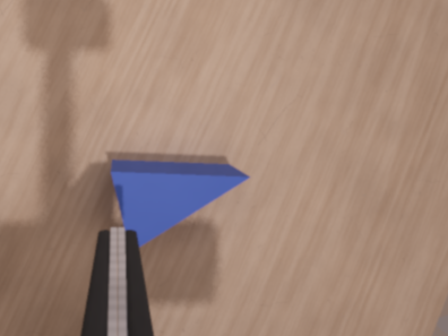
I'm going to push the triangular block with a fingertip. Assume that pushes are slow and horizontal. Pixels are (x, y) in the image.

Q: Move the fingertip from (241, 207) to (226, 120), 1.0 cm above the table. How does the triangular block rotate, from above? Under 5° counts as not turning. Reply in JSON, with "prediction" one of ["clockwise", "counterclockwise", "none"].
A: {"prediction": "counterclockwise"}
